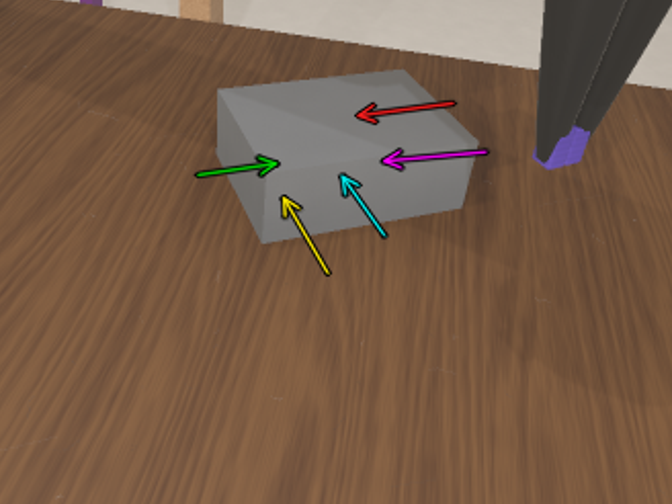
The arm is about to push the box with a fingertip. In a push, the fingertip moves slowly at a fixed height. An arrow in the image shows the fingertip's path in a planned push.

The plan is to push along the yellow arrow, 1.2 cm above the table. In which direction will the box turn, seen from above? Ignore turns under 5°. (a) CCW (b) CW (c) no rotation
b
